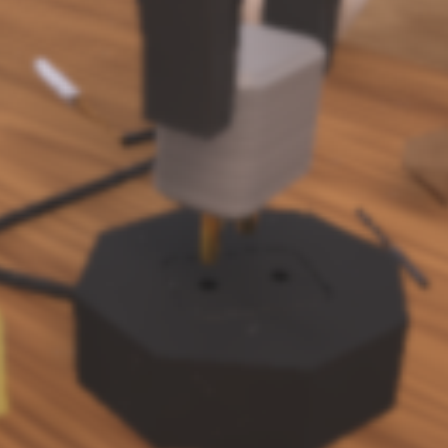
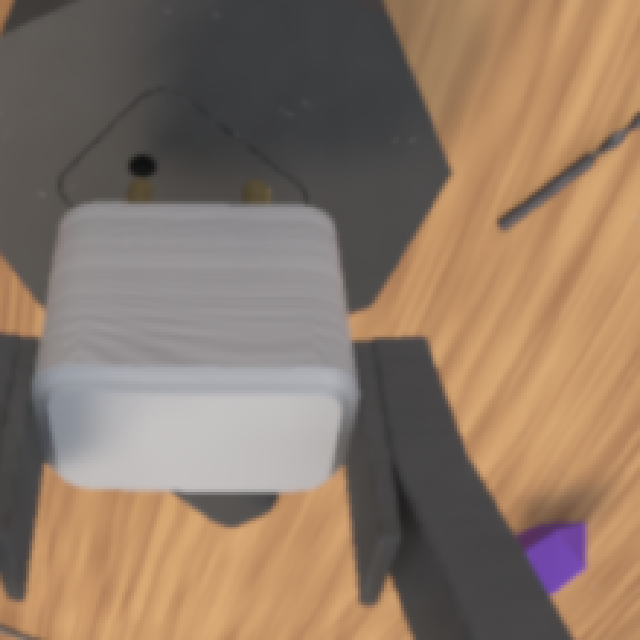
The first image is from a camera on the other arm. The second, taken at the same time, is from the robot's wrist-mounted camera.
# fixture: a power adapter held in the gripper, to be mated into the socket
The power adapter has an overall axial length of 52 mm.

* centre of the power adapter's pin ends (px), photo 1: (228, 246)
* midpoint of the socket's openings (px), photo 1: (244, 280)
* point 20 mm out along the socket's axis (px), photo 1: (249, 207)
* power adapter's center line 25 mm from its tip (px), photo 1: (237, 154)
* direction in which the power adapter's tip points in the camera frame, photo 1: [-0.09, 0.88, 0.47]
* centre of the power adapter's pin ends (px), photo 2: (197, 188)
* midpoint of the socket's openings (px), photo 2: (184, 195)
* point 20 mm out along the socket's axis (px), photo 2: (183, 271)
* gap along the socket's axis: 6.5 mm
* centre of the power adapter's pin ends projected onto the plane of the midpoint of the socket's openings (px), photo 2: (197, 165)
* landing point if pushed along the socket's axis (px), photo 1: (227, 269)
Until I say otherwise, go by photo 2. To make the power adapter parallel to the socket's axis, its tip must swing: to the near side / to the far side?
far side
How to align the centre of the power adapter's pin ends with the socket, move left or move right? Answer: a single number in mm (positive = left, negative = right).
2.4
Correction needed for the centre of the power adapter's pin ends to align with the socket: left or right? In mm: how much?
2.4 mm left
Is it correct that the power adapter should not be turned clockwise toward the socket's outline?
No
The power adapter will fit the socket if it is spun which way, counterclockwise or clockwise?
clockwise
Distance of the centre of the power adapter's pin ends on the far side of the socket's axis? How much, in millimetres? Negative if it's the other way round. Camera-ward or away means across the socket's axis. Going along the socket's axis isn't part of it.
-6.5
